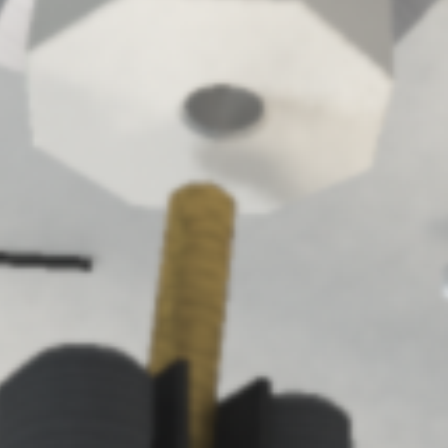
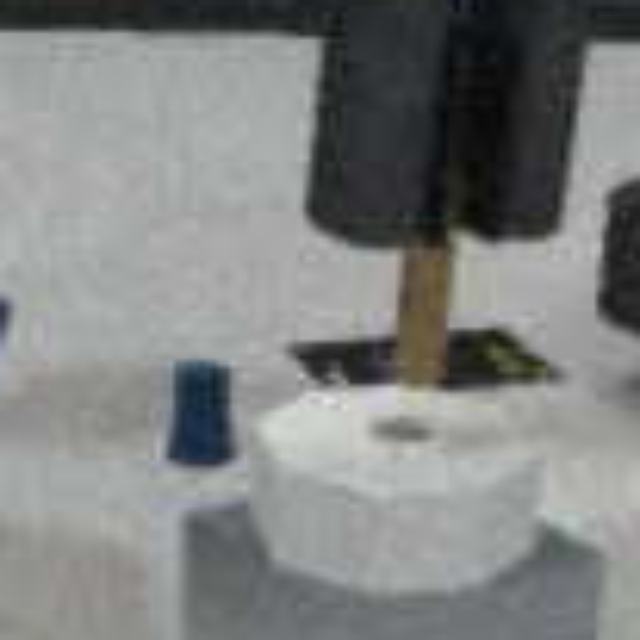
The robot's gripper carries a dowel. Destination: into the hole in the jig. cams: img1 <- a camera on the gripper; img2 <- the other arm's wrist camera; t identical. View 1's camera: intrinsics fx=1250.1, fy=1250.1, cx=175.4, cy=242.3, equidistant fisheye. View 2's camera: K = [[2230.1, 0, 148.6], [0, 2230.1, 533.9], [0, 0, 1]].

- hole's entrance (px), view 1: [224, 113]
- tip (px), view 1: [203, 193]
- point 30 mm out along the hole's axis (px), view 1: [211, 351]
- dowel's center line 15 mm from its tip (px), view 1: [189, 315]
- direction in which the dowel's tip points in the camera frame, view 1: [0.11, -0.88, 0.46]
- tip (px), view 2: [416, 382]
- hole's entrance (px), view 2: [399, 429]
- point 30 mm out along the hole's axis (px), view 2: [410, 239]
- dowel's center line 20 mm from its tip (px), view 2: [428, 257]
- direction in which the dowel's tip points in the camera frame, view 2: [-0.03, 0.88, 0.48]
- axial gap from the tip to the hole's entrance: 8.9 mm
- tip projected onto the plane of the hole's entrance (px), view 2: [412, 437]
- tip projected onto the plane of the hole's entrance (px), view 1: [207, 129]
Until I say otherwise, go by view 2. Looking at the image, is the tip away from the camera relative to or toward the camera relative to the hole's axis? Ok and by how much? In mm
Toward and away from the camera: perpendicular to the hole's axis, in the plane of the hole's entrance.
toward, 3.1 mm
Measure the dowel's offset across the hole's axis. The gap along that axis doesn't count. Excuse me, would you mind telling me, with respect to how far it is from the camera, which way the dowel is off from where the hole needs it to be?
Too near the camera
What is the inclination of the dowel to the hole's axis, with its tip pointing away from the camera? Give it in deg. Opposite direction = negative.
4
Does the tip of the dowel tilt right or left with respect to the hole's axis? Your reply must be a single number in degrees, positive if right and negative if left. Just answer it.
-2
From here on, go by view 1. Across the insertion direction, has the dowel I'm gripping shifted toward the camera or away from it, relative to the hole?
It has shifted away from the camera.
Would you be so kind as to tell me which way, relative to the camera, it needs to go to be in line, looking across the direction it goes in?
Toward the camera
